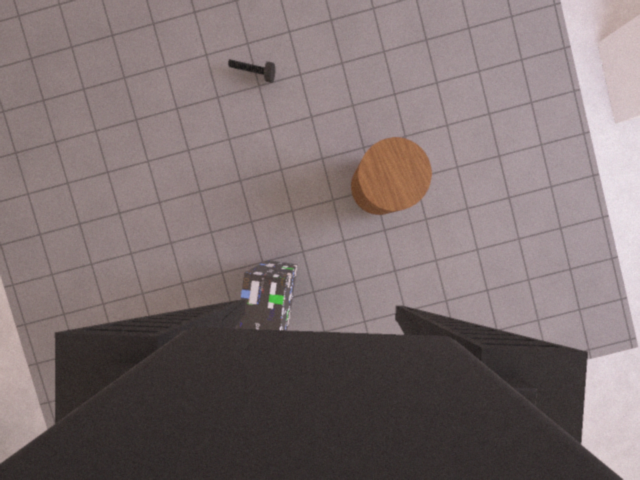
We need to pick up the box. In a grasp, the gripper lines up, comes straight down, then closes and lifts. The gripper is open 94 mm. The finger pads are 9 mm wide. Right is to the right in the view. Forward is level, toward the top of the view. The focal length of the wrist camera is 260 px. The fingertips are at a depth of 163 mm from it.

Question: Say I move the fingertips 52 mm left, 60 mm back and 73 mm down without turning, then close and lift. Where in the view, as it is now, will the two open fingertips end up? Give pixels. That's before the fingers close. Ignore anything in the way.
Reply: [213, 348] and [315, 351]

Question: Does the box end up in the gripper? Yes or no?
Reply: Yes

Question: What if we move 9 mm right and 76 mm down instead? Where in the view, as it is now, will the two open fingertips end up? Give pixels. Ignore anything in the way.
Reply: [279, 282] and [382, 286]

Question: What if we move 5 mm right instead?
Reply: [253, 306] and [403, 312]

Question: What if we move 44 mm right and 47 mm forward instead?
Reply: [315, 232] and [467, 237]

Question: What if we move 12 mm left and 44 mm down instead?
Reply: [247, 290] and [364, 294]
